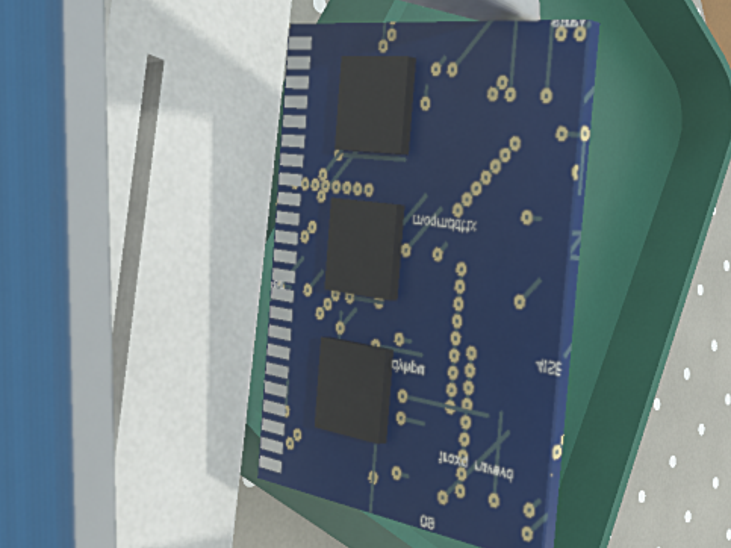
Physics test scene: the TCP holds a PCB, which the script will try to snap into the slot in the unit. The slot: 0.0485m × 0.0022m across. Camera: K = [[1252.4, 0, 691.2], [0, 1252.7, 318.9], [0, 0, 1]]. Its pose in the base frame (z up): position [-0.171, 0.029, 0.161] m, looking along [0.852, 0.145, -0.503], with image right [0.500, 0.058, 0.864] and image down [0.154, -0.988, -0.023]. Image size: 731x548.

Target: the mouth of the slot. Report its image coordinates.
(130, 265)
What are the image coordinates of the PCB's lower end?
(278, 254)
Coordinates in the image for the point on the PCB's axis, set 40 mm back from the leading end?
(566, 296)
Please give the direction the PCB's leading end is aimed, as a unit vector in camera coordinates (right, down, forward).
[-0.82, -0.12, 0.56]
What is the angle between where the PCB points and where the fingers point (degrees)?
83°
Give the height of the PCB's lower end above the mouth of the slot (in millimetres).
19.8 mm
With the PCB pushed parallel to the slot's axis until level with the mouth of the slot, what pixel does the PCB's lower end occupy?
(156, 262)
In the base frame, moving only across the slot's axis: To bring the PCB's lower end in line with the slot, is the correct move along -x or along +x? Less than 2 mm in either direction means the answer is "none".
-x
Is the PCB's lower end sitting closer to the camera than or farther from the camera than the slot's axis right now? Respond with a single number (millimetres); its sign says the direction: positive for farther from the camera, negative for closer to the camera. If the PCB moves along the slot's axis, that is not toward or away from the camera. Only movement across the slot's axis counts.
3.4
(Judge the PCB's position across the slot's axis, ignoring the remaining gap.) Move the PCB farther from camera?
No
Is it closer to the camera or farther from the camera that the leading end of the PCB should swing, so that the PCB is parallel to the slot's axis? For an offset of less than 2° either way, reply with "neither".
closer
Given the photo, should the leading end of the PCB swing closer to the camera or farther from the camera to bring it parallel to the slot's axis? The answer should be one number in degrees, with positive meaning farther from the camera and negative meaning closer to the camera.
-5
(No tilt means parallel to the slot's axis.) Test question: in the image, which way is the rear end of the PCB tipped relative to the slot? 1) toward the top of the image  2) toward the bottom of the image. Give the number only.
2
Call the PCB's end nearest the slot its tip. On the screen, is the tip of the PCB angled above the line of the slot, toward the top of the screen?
Yes
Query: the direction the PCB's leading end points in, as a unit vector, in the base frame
[0.05, 0.16, -0.99]
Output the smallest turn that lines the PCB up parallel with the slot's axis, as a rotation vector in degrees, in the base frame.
[-9, 3, 0]
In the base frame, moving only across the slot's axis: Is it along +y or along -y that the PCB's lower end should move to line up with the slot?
-y
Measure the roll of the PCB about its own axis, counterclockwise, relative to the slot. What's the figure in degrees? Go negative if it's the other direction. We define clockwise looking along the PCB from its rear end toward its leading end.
10
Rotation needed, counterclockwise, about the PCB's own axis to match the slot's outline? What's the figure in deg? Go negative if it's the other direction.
-10
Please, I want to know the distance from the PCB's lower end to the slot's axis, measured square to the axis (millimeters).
3.4 mm
